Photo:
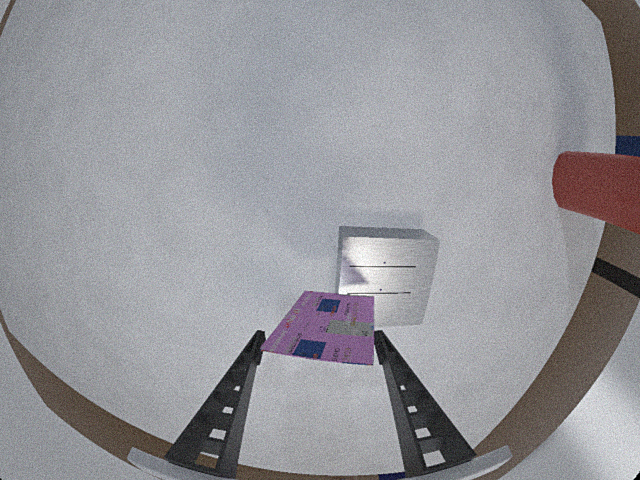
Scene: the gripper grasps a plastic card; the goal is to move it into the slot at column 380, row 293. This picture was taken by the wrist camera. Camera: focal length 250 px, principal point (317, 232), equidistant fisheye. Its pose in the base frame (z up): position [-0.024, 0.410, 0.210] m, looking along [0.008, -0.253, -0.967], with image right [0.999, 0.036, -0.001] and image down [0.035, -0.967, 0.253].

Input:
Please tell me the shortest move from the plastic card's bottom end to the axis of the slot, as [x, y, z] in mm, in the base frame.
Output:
[34.2, -2.5, 0.0]

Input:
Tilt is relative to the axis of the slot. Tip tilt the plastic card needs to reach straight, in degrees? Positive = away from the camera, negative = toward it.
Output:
-11°

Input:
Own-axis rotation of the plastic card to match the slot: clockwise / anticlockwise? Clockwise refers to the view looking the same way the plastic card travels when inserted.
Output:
clockwise

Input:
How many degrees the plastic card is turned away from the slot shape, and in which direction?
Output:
2° counterclockwise

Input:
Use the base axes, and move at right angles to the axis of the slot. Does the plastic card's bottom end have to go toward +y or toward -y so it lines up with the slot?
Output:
-y

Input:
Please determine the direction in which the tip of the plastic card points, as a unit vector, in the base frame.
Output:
[0.21, -0.12, -0.97]

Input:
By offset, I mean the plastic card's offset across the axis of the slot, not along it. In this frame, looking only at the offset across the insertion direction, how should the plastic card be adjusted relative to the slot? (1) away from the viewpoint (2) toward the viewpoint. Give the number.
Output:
1

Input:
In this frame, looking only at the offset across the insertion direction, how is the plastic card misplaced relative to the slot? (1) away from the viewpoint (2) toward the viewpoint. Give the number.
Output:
2

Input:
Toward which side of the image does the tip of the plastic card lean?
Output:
Right

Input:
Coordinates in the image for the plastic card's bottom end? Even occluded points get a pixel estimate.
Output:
(338, 293)

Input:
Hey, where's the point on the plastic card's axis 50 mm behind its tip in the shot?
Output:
(327, 324)

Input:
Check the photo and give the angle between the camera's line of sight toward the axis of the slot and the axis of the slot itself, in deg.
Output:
32°

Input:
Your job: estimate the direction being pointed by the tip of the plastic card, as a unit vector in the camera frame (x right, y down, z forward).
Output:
[0.21, -0.12, 0.97]

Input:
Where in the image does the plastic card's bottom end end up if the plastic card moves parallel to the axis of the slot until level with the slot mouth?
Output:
(338, 290)
